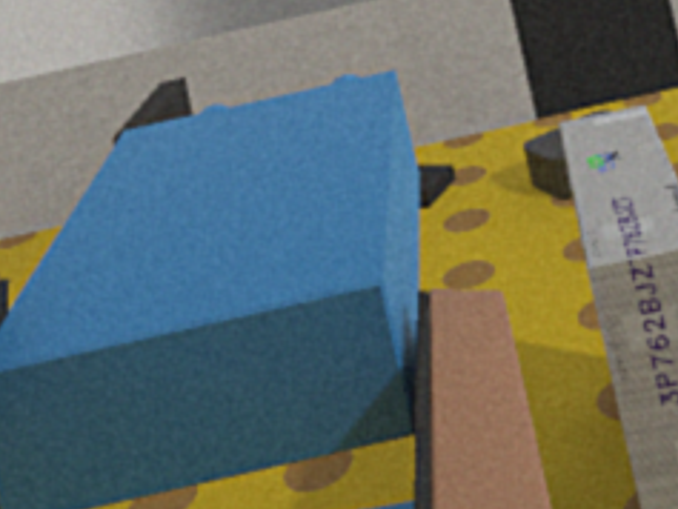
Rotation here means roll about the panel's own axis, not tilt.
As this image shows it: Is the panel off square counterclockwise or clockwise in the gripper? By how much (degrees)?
Counterclockwise, 14°
